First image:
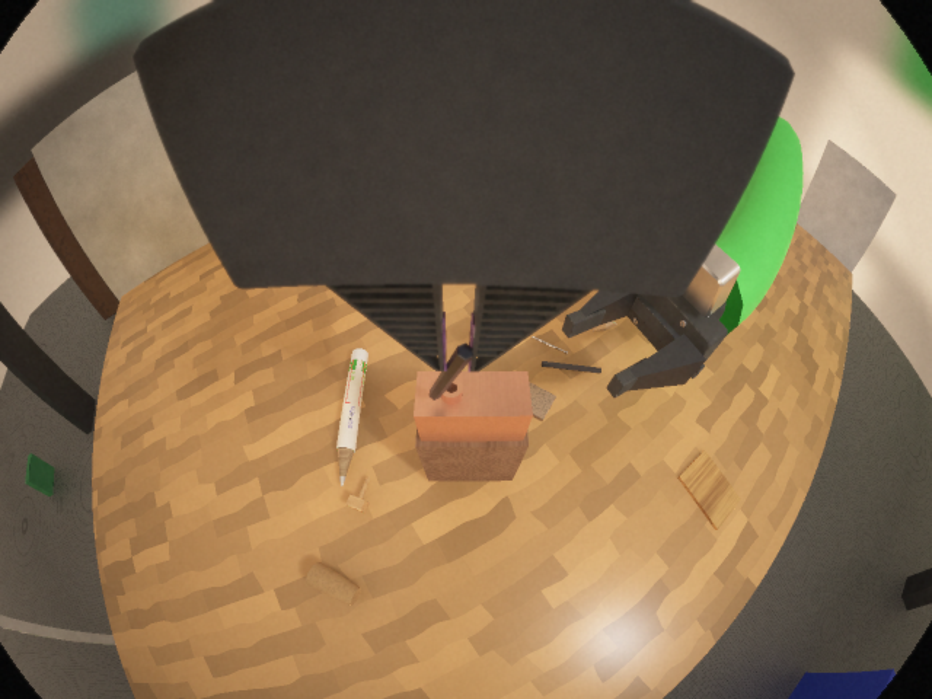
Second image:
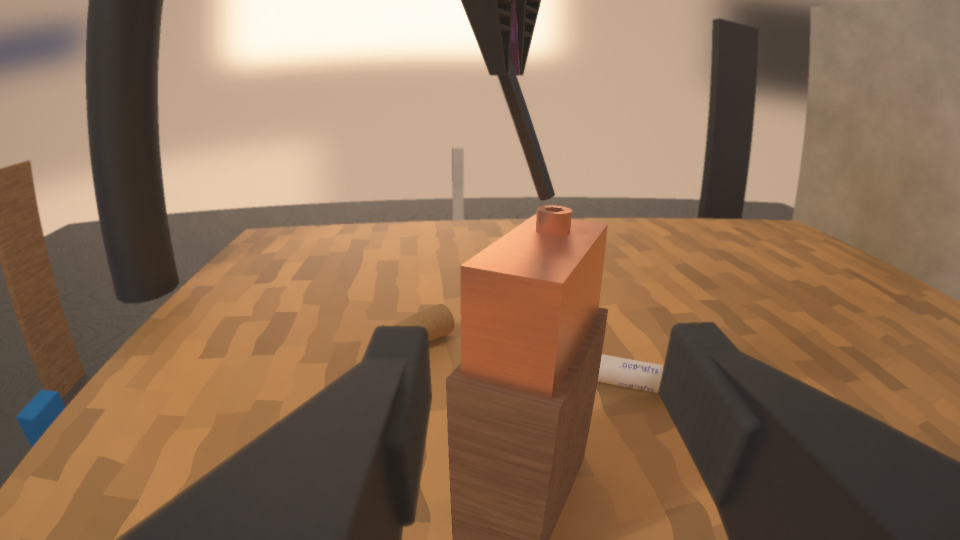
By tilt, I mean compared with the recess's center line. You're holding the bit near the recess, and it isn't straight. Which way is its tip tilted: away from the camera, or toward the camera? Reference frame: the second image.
away
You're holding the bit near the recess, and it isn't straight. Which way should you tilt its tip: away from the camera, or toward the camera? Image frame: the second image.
toward
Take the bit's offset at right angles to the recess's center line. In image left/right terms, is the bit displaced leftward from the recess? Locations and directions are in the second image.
Yes
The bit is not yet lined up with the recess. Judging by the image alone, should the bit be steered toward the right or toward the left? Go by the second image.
Toward the right
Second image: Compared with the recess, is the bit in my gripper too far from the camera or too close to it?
It's too far from the camera.
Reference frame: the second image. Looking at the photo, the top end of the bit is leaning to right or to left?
left
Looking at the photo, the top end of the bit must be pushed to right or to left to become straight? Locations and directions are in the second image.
right
